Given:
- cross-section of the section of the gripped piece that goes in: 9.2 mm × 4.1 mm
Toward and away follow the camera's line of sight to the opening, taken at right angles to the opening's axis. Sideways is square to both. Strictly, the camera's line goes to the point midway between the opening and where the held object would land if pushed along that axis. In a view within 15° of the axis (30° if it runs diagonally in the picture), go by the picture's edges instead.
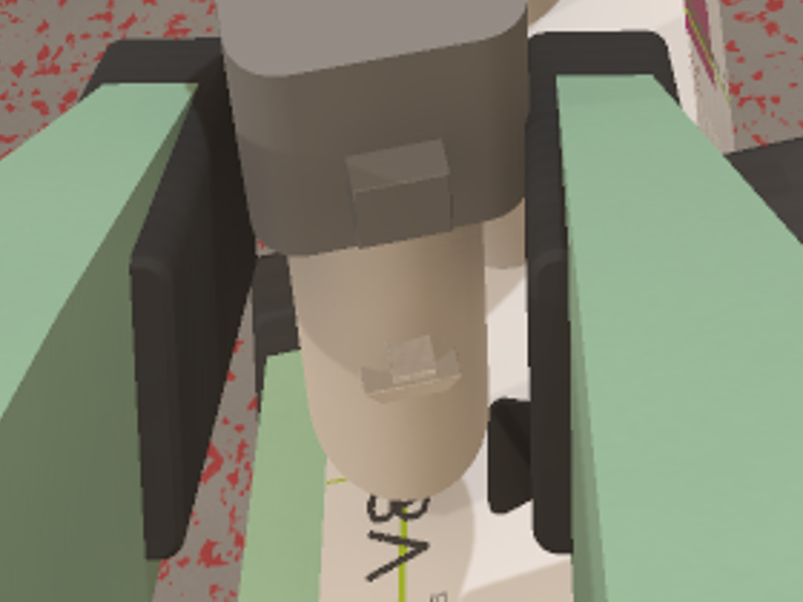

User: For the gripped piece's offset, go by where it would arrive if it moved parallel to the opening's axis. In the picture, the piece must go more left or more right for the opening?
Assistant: More right
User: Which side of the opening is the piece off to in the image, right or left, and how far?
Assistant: Left, 8.7 mm
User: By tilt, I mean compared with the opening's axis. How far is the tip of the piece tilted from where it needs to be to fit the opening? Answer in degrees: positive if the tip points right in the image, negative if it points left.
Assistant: -16°
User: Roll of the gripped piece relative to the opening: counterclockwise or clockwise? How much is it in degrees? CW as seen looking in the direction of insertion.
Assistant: counterclockwise, 12 degrees
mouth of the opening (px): [519, 451]
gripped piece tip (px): [405, 469]
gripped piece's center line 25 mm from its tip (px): [390, 304]
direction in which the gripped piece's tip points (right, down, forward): [0.02, 0.74, 0.67]
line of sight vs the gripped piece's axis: 29 degrees
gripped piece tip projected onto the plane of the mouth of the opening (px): [411, 478]
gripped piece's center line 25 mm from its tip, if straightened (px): [288, 316]
